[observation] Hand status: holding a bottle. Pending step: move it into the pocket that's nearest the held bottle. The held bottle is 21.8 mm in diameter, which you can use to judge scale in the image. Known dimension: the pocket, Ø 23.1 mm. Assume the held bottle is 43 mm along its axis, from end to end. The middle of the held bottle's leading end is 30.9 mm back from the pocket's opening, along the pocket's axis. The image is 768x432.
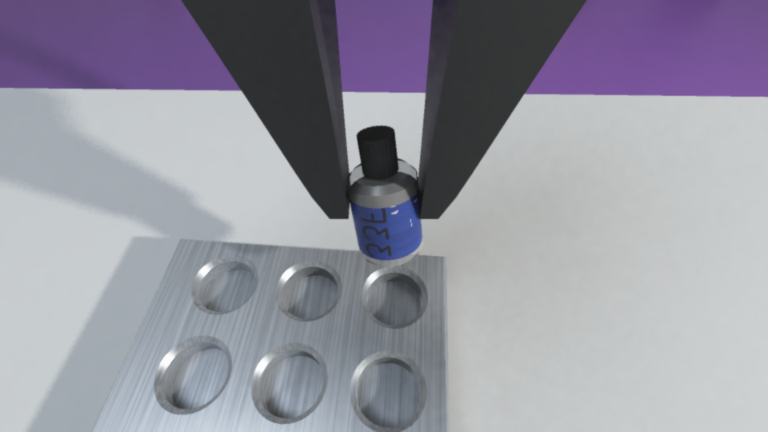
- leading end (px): (391, 248)
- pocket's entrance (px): (394, 295)
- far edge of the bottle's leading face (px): (393, 232)
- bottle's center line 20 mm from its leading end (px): (384, 200)
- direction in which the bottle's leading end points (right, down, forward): [0.12, 0.81, 0.57]
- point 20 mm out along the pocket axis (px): (395, 273)
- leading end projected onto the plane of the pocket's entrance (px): (390, 286)
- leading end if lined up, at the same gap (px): (396, 258)

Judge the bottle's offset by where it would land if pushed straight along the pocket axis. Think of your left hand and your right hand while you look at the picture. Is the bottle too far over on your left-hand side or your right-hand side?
It's too far over on the left-hand side.

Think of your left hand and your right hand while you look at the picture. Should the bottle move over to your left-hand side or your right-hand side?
It should move over to the right-hand side.

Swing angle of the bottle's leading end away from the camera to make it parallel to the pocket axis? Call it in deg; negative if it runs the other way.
19

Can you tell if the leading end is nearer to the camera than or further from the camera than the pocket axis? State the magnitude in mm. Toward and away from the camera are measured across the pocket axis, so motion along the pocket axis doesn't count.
3.9 mm further

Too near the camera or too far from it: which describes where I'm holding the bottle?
Too far from it.

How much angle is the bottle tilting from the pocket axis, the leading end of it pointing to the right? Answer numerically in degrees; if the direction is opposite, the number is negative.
7

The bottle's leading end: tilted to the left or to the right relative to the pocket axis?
right
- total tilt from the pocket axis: 20°
